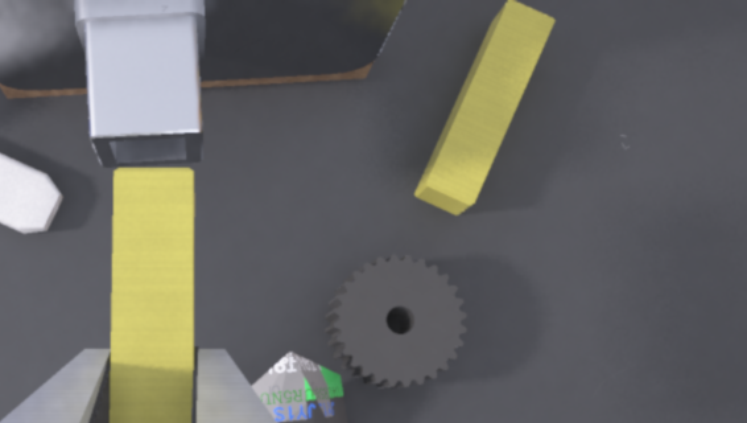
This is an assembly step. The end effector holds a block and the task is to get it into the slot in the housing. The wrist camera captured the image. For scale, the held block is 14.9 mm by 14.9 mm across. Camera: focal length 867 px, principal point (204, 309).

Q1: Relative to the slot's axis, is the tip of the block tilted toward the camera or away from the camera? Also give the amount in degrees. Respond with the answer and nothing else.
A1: Away, 3 degrees
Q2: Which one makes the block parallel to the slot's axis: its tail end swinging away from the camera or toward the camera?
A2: Away
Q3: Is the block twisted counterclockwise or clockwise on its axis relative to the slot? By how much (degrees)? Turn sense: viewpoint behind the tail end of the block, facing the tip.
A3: 0 degrees
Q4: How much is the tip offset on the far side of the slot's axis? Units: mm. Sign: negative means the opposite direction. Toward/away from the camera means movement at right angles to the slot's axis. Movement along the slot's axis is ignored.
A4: -32
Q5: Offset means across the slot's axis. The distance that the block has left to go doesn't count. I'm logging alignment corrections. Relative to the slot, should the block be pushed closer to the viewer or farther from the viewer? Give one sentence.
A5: It should be pushed farther from the viewer.
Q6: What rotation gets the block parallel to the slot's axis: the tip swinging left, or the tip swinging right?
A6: Left
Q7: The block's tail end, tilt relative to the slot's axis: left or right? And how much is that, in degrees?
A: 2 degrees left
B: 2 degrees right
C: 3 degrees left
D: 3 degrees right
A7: C
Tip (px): (155, 178)
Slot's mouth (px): (149, 150)
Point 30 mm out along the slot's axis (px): (156, 277)
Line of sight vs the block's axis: 72 degrees
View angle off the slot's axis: 73 degrees
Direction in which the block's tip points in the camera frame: [0.00, -0.99, 0.16]
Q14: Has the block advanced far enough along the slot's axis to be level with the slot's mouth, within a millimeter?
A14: No
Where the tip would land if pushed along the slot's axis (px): (151, 102)
